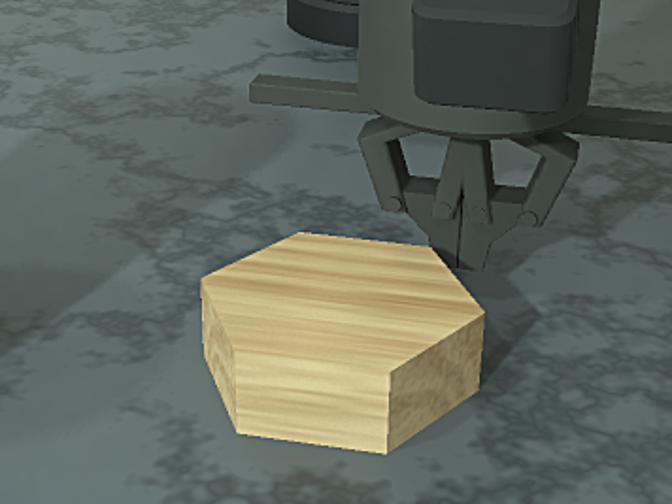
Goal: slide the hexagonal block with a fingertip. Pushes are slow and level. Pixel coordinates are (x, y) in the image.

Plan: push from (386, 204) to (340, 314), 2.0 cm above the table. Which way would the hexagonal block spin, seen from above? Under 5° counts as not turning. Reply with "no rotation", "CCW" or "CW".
no rotation
